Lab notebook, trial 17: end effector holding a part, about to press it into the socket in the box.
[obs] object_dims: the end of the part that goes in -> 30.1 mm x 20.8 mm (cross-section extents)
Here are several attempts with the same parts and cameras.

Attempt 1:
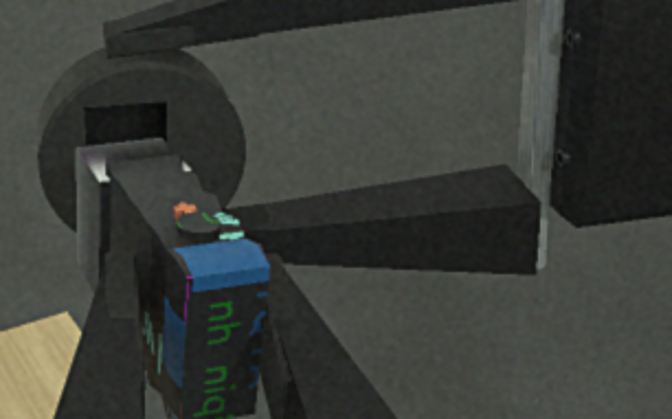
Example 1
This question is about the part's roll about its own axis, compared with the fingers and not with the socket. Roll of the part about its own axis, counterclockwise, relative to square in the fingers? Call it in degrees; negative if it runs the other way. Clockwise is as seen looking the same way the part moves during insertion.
0
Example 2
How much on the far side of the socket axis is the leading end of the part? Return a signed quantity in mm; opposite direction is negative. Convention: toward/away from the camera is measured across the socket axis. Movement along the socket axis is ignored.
-4.3
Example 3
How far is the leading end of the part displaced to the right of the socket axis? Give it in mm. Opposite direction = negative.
-5.0

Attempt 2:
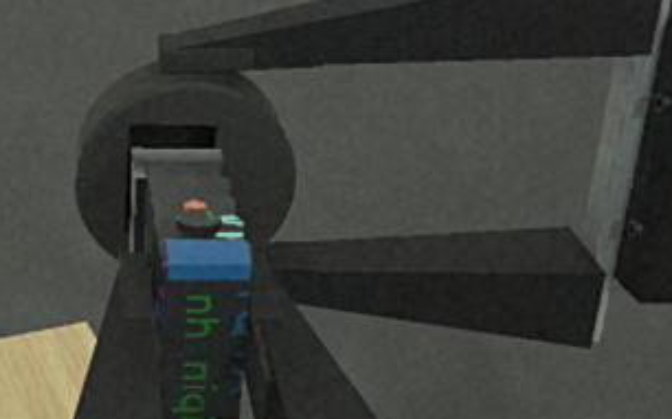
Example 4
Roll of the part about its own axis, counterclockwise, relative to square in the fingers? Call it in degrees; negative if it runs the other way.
0
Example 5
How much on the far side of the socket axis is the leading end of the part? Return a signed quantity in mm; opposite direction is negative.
0.1
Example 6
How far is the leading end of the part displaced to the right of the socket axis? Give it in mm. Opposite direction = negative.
0.0

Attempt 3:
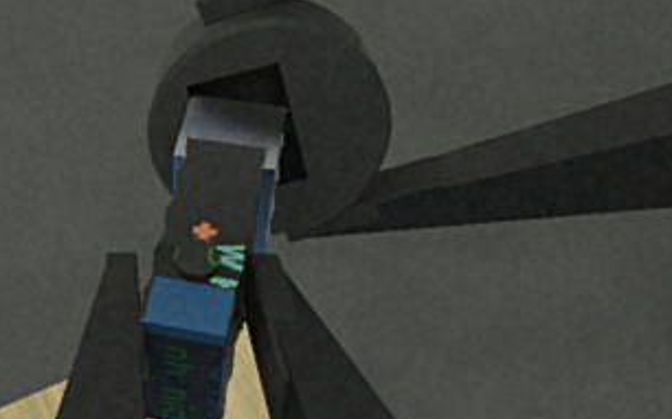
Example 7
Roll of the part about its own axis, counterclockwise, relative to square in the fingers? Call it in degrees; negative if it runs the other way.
3
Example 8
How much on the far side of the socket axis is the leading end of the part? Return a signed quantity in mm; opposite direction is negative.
0.7
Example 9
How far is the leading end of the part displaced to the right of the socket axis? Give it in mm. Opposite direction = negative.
-3.2

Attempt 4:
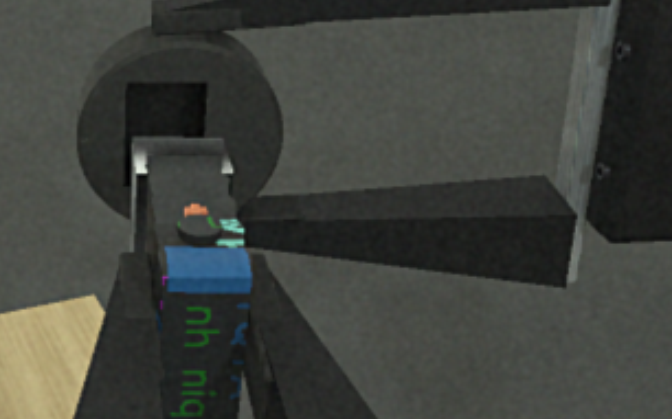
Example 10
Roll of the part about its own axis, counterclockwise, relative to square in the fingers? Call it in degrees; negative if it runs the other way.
0
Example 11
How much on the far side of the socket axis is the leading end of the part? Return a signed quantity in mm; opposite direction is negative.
0.0
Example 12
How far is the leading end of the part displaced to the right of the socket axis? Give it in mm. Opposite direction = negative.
0.0

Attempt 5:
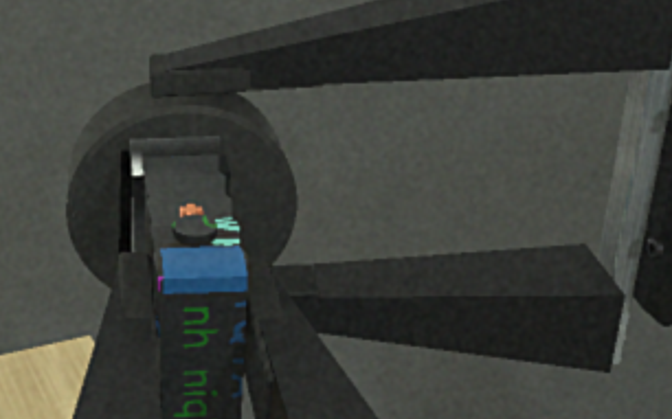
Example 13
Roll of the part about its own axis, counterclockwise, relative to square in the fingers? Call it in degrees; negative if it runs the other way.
3
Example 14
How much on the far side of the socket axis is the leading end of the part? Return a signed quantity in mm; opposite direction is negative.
-3.9
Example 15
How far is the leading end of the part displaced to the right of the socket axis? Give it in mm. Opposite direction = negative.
2.9

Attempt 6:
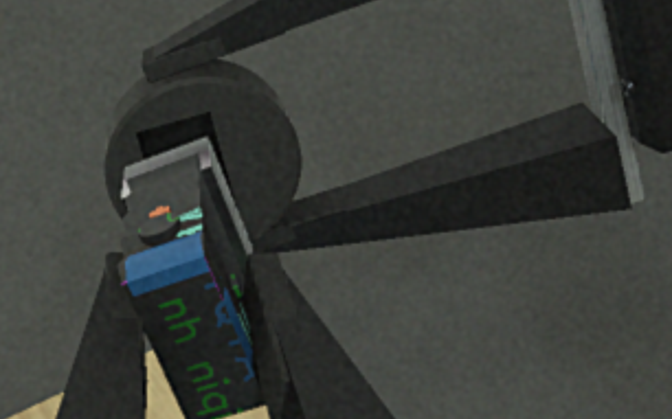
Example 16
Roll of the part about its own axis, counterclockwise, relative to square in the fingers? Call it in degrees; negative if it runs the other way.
23
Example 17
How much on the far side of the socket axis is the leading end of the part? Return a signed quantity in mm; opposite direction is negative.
-10.8
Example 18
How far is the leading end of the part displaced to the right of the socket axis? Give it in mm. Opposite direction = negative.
-0.8

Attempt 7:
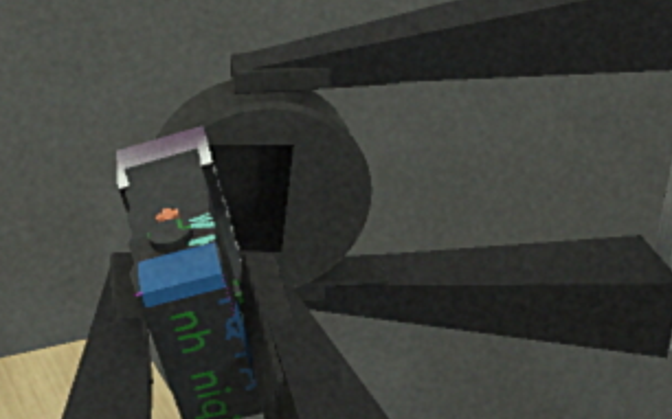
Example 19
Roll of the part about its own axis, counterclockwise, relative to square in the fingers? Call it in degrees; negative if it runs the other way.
18
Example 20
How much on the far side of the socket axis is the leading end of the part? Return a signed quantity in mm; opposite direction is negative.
-13.7
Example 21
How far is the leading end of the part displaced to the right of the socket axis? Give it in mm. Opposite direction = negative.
-15.8

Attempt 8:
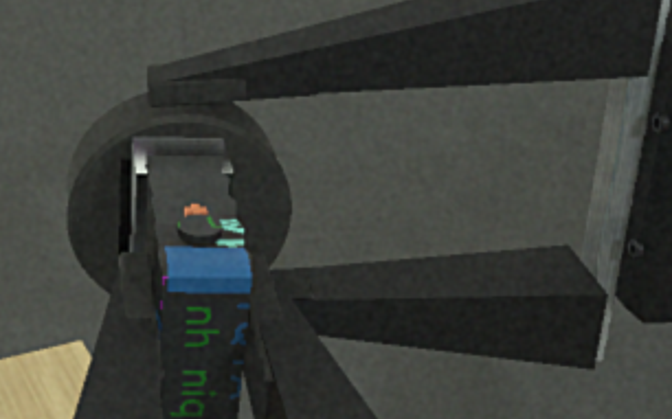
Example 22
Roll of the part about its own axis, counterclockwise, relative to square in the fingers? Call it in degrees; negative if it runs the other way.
0
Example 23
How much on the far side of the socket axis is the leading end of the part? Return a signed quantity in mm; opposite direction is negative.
-8.0
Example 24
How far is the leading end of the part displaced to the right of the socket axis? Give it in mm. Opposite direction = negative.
3.8
